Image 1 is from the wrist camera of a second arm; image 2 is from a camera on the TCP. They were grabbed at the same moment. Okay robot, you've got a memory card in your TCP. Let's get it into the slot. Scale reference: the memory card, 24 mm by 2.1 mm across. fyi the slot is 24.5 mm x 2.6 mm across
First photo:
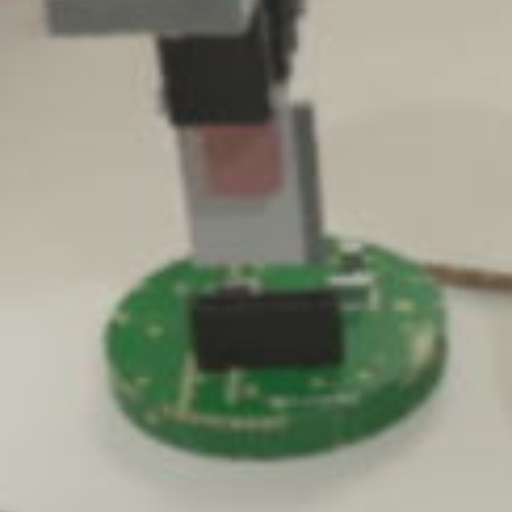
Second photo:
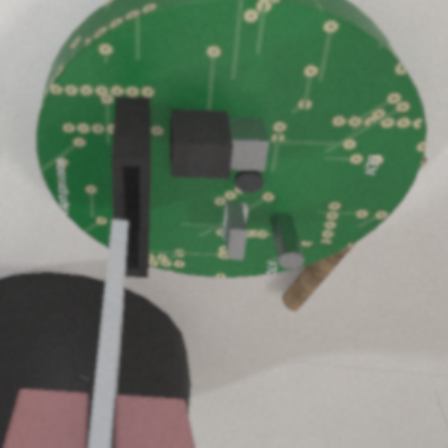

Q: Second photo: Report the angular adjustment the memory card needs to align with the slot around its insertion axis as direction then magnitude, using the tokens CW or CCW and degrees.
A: CCW 2

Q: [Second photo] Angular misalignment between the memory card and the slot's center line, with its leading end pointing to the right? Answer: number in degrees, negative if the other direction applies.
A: 2

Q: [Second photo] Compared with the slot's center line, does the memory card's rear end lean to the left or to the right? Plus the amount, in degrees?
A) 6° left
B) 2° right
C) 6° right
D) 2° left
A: D

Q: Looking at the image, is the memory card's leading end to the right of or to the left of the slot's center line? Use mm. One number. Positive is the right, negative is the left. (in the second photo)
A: -1.8

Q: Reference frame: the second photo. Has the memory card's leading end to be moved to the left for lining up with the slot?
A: No
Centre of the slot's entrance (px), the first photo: (264, 298)
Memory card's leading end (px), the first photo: (260, 262)
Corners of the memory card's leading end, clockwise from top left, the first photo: (194, 260), (327, 257), (326, 263), (192, 266)
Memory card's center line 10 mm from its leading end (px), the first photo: (255, 214)
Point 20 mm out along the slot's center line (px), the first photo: (255, 202)
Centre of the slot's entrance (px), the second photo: (131, 222)
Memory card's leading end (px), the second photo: (117, 274)
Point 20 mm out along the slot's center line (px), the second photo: (128, 355)
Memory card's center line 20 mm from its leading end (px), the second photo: (103, 434)
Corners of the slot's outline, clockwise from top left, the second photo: (122, 167), (139, 167), (139, 271), (123, 270)
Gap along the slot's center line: 8.8 mm
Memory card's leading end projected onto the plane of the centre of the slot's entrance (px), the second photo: (119, 222)
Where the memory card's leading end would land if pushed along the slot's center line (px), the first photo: (264, 304)

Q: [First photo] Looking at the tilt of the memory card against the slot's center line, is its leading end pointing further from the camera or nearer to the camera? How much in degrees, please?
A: Further, 2°
